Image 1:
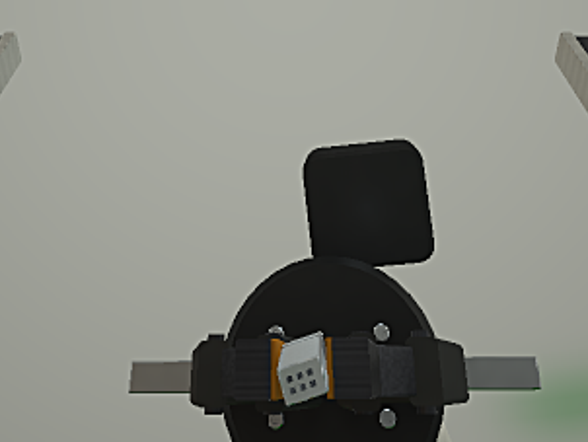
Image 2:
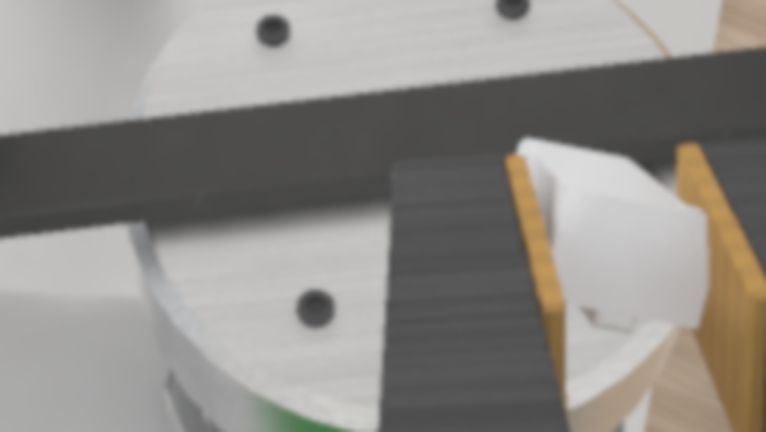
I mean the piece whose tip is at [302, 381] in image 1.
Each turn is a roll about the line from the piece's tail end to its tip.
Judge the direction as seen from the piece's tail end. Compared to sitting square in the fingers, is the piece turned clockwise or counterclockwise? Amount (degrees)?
16° clockwise
